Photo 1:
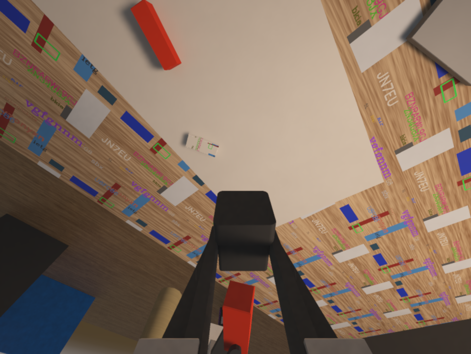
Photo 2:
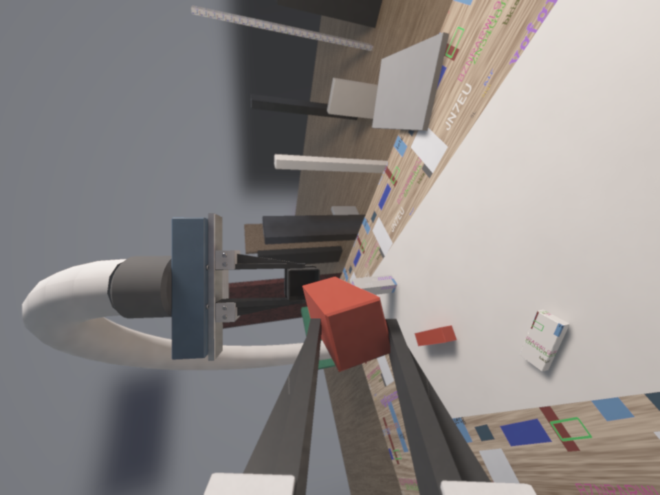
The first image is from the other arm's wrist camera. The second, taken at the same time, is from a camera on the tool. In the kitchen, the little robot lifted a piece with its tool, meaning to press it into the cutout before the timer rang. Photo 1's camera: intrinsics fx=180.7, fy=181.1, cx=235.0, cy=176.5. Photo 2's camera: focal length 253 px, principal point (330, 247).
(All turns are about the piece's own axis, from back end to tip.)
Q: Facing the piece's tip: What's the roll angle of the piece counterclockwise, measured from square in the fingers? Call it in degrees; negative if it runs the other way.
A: -14
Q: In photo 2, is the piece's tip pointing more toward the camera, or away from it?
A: away
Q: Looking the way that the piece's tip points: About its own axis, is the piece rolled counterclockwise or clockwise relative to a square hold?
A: counterclockwise
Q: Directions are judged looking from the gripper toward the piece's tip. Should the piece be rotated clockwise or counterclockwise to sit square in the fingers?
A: clockwise
